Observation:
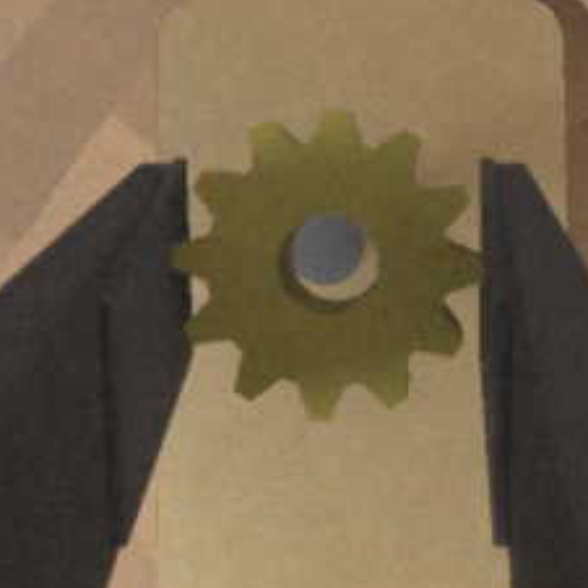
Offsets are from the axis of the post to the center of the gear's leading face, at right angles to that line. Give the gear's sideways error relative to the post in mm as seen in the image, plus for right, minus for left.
+1.3 mm

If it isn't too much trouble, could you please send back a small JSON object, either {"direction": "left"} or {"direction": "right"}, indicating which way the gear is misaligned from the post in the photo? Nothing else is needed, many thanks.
{"direction": "right"}

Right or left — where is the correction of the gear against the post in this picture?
Left

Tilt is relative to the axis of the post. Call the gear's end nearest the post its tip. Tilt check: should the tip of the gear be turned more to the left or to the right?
left

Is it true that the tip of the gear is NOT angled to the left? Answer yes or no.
yes

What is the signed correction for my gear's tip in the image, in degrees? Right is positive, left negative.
-2°
